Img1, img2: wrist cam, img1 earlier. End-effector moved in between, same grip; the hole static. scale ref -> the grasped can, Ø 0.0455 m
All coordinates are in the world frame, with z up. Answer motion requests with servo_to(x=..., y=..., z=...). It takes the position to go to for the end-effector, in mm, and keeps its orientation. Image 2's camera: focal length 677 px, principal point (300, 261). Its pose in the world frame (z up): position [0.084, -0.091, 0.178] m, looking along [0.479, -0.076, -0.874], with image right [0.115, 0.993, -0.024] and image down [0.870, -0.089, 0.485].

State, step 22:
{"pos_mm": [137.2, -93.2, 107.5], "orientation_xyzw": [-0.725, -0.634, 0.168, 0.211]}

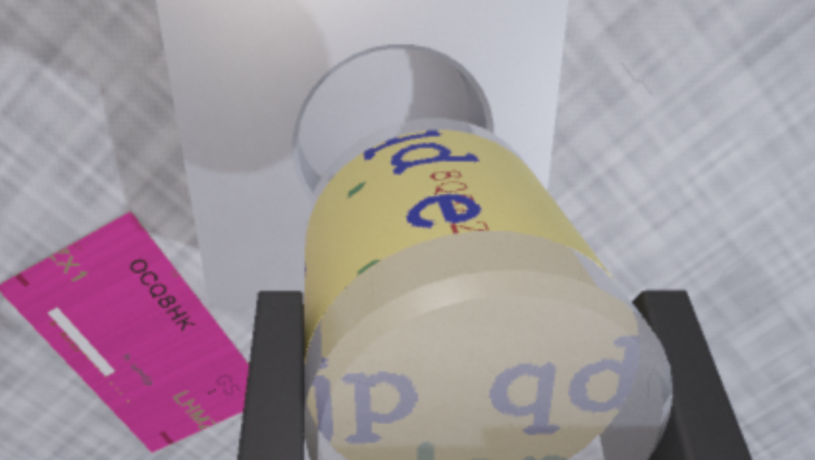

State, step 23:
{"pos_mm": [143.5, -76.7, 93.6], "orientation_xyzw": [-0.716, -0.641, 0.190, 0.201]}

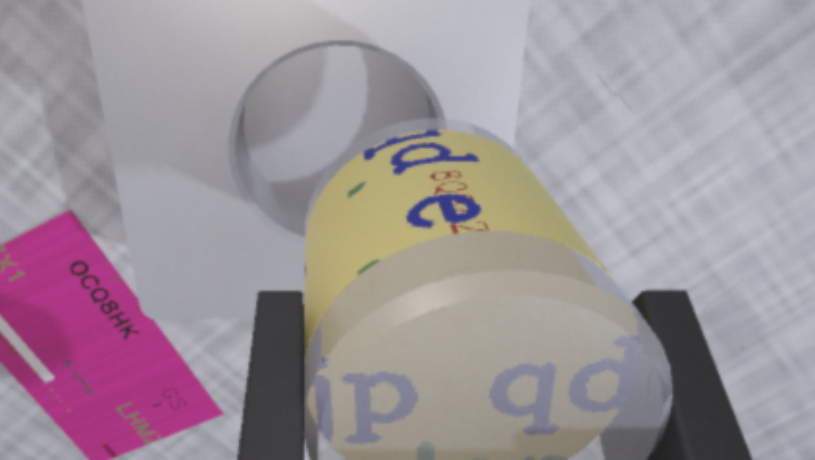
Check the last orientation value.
[-0.716, -0.641, 0.190, 0.201]
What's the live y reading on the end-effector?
-76.7
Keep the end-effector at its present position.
servo_to(x=143.5, y=-76.7, z=93.6)
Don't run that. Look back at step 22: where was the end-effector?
[137.2, -93.2, 107.5]
